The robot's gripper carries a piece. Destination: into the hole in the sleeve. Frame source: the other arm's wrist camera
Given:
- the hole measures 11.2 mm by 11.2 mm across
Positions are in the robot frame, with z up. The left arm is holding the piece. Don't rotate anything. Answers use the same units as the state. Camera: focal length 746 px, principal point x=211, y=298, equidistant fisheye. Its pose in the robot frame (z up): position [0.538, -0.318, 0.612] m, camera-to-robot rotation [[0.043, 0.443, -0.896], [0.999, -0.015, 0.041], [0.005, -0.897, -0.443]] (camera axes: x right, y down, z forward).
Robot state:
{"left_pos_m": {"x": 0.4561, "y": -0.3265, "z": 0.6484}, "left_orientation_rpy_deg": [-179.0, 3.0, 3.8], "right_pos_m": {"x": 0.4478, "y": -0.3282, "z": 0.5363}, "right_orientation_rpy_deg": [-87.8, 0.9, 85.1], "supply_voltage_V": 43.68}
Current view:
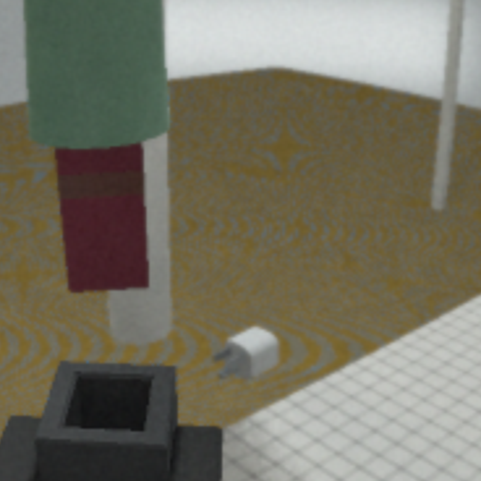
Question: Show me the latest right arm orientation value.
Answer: [-87.8, 0.9, 85.1]

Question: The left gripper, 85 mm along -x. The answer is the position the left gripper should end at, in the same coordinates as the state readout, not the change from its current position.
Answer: {"x": 0.3711, "y": -0.3265, "z": 0.6484}

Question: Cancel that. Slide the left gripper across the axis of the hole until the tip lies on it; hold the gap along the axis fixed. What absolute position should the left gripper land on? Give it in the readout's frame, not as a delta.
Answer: {"x": 0.4570, "y": -0.3278, "z": 0.6483}
